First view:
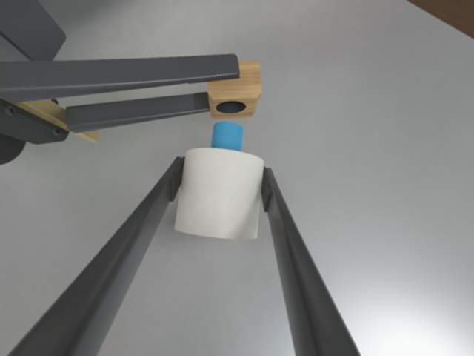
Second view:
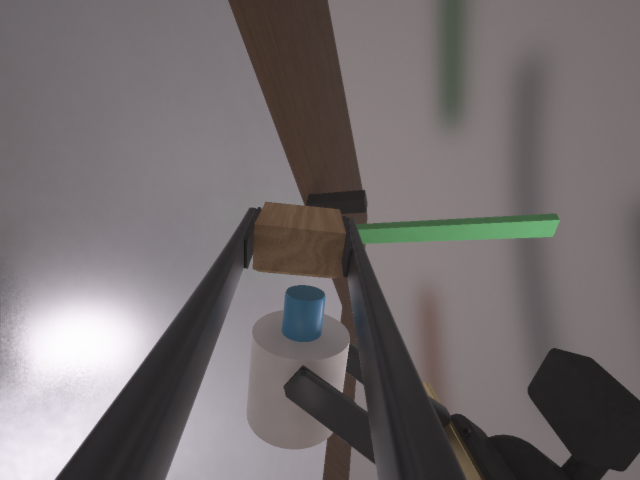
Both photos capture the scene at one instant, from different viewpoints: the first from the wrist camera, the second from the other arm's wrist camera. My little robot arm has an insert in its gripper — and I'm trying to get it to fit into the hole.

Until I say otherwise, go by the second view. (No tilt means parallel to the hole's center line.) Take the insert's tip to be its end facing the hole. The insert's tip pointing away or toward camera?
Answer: away

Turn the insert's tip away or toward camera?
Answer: toward

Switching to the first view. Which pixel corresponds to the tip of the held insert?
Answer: (228, 127)

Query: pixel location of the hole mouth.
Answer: (230, 107)

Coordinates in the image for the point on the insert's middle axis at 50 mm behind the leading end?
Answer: (218, 211)

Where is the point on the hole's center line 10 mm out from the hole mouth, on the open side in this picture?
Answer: (231, 123)

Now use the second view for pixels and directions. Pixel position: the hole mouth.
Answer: (303, 263)

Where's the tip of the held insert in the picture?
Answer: (305, 292)

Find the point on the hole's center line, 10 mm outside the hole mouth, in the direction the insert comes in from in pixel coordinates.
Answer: (301, 283)

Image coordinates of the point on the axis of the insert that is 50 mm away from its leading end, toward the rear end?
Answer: (295, 389)

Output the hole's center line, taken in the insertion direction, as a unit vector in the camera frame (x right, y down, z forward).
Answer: [0.12, -0.93, -0.36]

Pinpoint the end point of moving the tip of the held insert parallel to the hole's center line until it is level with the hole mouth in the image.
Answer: (308, 266)

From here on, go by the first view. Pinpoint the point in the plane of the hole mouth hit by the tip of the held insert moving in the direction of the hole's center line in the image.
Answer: (227, 106)
